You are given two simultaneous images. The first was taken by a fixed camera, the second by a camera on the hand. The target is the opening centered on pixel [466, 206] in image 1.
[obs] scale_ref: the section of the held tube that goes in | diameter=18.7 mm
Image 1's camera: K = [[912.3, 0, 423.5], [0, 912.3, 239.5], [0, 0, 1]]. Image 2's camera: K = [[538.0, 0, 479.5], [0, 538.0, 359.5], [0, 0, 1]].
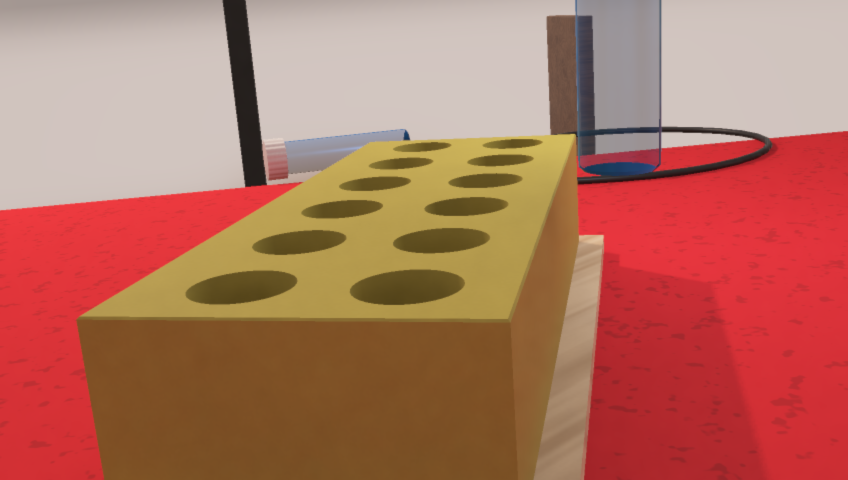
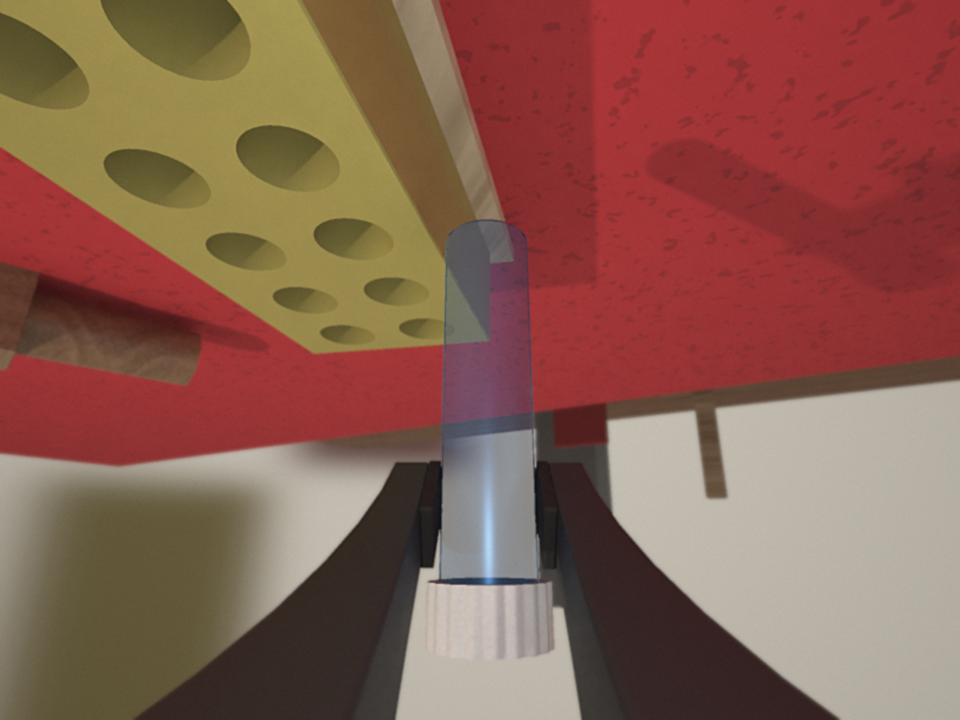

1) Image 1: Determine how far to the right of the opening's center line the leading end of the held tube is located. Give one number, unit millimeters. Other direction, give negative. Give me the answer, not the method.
+36
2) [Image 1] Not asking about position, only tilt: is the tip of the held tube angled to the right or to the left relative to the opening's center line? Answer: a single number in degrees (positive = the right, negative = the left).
-0.4
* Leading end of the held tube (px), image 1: (619, 168)
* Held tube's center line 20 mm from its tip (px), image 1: (618, 81)
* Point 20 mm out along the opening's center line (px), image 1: (461, 122)
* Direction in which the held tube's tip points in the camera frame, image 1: [0.06, 0.97, 0.25]
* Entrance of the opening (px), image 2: (354, 240)
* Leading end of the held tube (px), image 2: (486, 240)
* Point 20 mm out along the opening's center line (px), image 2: (347, 312)
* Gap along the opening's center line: 7 mm
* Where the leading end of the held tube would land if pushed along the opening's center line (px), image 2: (486, 213)
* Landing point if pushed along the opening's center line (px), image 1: (619, 198)
